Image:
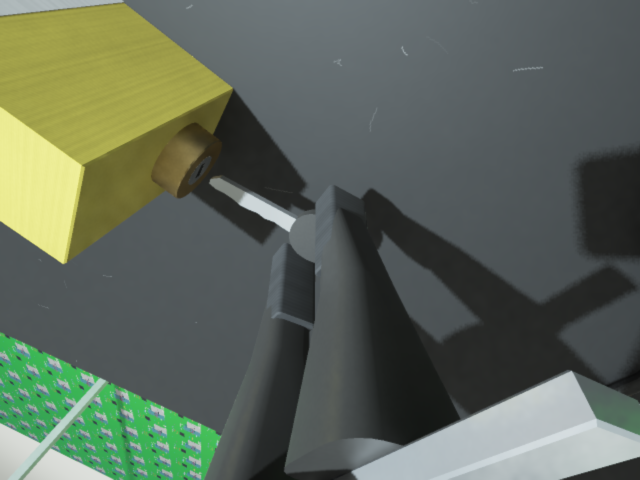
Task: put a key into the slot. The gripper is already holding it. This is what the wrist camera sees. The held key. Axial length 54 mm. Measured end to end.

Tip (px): [211, 179]
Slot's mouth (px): [200, 170]
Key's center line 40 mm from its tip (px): [308, 232]
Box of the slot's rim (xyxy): [194, 162, 205, 178]
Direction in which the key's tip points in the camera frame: [-0.88, -0.48, -0.04]
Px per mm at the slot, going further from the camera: 0.7
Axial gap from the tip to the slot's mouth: 4.6 mm
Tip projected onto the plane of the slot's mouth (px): [201, 172]
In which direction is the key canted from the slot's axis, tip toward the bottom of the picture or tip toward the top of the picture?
Down
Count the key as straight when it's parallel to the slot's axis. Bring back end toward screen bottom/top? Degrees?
Toward screen bottom, 8°
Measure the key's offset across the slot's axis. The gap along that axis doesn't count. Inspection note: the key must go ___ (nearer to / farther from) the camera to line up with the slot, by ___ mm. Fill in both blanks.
Nearer to, 2.6 mm
